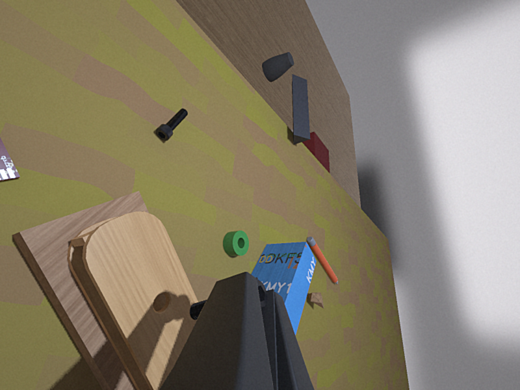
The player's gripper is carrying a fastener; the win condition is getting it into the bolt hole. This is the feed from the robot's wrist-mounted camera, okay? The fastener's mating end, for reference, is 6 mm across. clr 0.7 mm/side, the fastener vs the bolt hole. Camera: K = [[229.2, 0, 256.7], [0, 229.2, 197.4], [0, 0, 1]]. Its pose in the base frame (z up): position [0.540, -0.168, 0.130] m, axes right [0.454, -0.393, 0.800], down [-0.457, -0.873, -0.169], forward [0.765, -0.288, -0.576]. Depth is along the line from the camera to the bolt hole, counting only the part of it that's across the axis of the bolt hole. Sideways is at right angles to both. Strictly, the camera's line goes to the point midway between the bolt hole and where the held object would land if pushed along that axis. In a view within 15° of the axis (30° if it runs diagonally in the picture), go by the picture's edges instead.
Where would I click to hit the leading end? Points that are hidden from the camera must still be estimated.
[194, 311]

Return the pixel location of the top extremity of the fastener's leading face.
[195, 303]

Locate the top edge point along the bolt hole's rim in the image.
[165, 293]

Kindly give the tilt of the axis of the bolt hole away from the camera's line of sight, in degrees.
33.1°

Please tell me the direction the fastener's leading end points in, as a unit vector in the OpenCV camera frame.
[-0.83, 0.40, 0.40]

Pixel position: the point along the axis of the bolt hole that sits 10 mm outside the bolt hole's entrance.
[176, 304]

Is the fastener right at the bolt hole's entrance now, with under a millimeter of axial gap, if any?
No

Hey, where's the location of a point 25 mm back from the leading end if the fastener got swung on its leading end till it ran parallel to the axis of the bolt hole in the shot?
[246, 321]

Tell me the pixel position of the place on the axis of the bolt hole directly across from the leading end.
[192, 307]

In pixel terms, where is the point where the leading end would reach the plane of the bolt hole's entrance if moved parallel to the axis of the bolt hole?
[164, 306]

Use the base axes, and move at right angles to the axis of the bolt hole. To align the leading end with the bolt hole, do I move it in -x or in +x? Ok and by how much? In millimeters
0 mm

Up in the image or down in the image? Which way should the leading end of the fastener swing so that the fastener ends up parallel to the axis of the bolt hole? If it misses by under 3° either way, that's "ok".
Up

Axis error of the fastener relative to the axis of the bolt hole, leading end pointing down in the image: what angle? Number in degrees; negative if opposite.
16.6

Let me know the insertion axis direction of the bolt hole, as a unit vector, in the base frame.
[0.00, 0.00, -1.00]

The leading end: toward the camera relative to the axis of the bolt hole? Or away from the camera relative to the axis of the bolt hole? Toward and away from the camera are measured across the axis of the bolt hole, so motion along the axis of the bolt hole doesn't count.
Away

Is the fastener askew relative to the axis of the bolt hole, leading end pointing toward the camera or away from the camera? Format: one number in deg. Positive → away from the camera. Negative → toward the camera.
-1.9

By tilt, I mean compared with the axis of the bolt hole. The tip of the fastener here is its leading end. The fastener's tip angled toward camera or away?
toward

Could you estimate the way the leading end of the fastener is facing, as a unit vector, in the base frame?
[-0.25, -0.14, -0.96]
